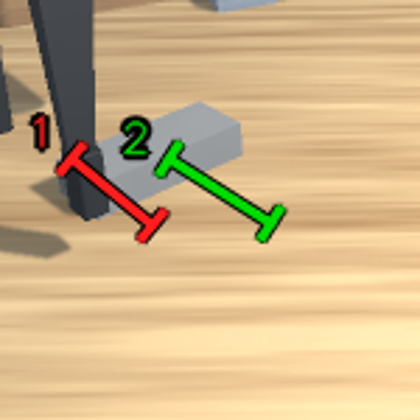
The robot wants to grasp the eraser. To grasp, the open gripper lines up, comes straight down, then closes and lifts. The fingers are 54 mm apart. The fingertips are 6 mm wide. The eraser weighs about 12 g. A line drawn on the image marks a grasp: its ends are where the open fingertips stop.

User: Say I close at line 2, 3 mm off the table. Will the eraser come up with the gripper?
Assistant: No.
